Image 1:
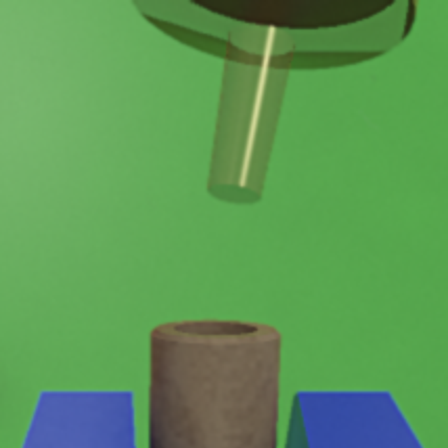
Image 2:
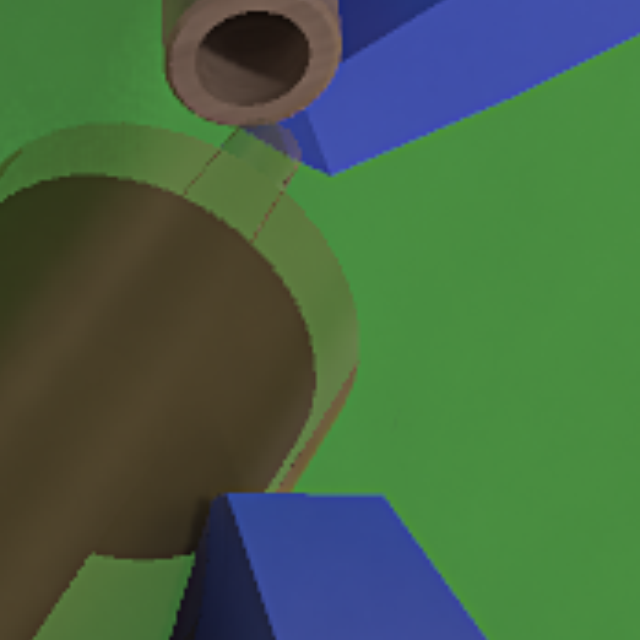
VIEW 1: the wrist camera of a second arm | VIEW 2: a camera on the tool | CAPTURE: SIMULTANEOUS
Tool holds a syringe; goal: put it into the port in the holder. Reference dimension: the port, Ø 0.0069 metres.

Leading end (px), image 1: (233, 194)
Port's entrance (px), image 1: (215, 328)
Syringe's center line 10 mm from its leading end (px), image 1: (255, 72)
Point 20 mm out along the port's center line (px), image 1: (223, 68)
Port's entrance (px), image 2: (252, 59)
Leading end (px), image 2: (265, 150)
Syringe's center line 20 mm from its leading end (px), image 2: (121, 353)
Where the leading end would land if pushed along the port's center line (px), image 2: (258, 42)
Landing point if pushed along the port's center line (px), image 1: (229, 329)

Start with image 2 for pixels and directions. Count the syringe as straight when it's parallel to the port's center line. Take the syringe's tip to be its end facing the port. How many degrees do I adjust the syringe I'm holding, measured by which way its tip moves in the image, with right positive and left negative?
-24°

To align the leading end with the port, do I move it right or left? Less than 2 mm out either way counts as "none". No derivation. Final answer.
none

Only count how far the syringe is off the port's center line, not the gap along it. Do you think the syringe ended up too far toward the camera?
Yes

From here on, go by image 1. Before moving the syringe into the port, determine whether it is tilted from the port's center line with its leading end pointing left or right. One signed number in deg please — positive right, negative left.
-8
